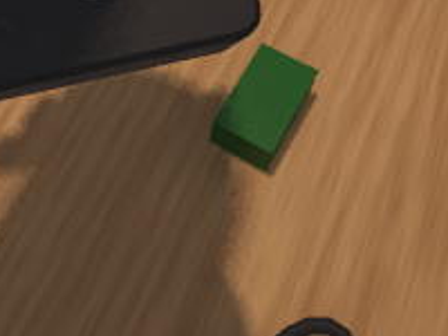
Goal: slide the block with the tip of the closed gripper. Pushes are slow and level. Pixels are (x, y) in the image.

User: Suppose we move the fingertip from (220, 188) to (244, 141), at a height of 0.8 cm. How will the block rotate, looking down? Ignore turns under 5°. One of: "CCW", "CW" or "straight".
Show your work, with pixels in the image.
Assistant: In the image, it goes mostly up.
The center of mass is at (263, 105).
The push's line passes through the center of mass.
Pushing up, through the center of mass, slides it with almost no turn.
Answer: straight
